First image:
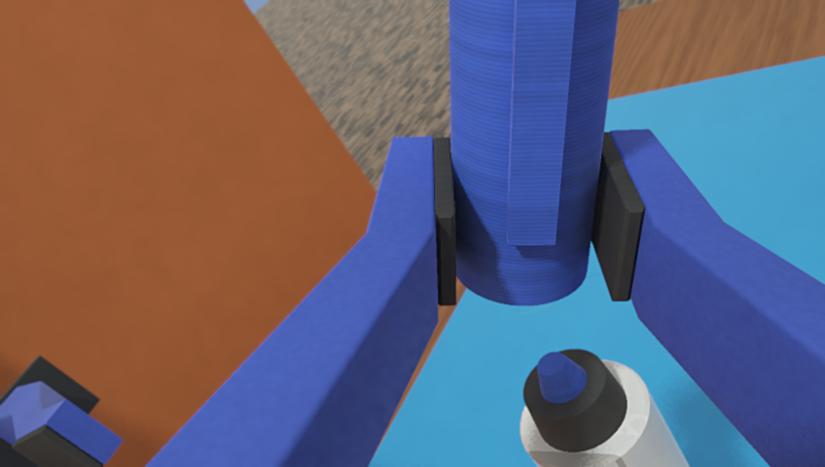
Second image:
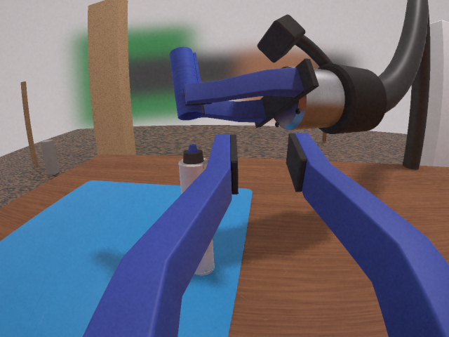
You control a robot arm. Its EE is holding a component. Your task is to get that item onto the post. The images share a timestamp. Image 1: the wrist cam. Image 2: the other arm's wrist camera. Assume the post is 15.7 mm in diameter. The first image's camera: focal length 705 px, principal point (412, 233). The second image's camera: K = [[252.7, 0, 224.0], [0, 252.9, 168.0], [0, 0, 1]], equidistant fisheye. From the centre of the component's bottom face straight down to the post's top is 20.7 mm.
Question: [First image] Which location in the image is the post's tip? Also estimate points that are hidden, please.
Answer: (550, 363)
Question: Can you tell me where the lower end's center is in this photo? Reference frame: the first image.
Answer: (519, 264)
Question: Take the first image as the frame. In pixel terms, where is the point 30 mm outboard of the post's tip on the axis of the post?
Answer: (463, 224)
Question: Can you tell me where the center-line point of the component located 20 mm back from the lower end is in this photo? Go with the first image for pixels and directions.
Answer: (525, 136)
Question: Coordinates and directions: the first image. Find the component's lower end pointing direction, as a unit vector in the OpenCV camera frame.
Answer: [0.04, 0.83, 0.56]
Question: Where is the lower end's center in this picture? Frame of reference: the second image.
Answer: (190, 116)
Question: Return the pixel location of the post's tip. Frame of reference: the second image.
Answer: (192, 144)
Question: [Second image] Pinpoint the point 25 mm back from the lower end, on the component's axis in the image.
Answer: (185, 85)
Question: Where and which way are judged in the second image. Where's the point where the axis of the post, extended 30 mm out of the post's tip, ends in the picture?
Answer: (190, 103)
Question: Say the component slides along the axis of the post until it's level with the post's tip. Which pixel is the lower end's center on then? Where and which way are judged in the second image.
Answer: (192, 143)
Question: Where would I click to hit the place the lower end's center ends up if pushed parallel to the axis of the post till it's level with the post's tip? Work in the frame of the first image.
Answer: (575, 358)
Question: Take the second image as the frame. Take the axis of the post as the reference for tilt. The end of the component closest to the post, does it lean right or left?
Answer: It leans right.
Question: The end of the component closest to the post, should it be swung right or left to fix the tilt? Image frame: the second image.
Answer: It should be swung left.
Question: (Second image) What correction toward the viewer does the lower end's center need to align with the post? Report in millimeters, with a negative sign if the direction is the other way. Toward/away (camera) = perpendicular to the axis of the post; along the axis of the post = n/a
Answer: 4.1
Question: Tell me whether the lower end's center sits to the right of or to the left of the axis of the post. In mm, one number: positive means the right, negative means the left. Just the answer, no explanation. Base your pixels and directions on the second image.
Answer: -0.2
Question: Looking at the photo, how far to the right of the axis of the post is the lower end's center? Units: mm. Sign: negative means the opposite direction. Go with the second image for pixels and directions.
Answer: -0.2
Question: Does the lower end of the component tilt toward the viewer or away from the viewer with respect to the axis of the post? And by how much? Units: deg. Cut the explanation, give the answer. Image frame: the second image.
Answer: 26 deg toward
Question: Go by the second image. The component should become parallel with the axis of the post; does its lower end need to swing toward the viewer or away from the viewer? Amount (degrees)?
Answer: 26 deg away
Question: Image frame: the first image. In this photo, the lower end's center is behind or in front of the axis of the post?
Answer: in front
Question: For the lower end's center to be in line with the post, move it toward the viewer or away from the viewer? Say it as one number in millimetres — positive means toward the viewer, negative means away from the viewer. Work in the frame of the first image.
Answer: -1.7
